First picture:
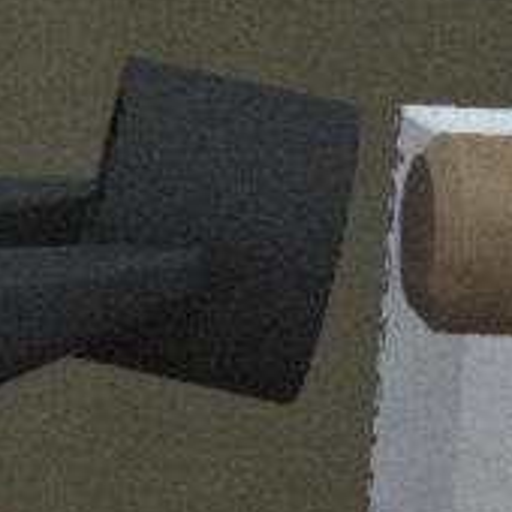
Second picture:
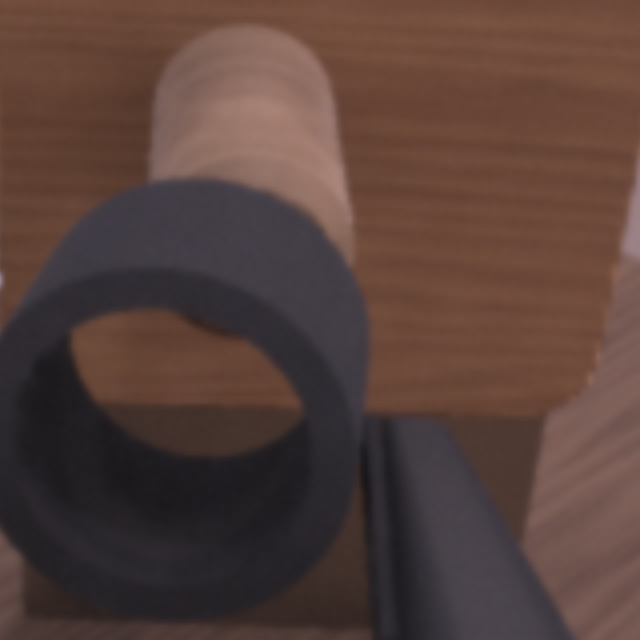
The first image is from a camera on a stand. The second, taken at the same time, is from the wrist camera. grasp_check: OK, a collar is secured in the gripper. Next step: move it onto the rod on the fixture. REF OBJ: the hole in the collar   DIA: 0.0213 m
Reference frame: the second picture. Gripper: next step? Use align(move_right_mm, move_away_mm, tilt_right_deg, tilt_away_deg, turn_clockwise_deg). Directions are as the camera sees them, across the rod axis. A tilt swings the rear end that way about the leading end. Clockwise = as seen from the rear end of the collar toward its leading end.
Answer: align(4.2, -2.9, 7, 9, 0)
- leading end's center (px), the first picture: x=323, y=255
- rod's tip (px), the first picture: x=416, y=231
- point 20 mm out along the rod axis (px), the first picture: x=189, y=220
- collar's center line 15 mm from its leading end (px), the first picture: x=157, y=217
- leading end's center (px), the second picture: x=199, y=338
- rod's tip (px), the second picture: x=249, y=262
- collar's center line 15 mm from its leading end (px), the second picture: x=171, y=419
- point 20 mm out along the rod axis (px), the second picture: x=255, y=397
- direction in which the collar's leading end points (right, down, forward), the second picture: [0.16, -0.40, 0.90]
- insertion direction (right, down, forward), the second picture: [0.03, -0.54, 0.84]
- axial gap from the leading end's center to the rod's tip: 0.7 cm
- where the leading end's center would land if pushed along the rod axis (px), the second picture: x=200, y=294
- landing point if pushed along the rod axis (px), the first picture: x=403, y=258
